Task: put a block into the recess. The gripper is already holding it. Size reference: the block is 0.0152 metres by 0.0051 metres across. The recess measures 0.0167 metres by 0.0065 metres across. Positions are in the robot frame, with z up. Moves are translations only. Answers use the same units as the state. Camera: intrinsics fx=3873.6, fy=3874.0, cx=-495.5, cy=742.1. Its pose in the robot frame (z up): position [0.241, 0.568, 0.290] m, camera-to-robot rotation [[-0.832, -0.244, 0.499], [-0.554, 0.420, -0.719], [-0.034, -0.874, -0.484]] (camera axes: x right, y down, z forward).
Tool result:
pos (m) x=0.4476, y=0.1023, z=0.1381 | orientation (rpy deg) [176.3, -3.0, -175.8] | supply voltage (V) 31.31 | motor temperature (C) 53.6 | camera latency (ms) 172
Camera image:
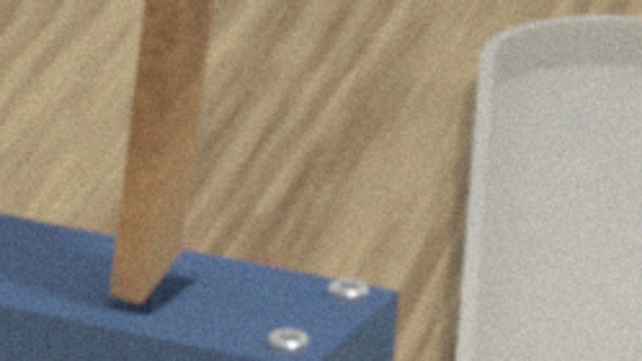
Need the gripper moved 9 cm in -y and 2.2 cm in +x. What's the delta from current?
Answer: x=0.0220, y=-0.0900, z=0.0000
